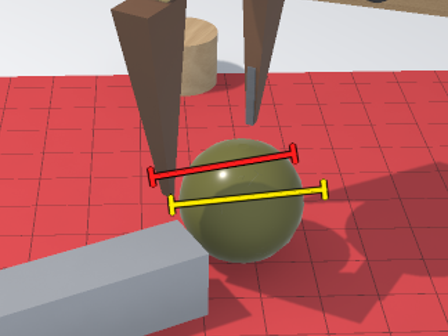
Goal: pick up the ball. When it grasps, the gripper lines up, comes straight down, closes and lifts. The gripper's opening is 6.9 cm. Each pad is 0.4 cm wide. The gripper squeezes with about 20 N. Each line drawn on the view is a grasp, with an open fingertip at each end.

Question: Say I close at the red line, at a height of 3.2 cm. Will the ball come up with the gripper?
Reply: No.
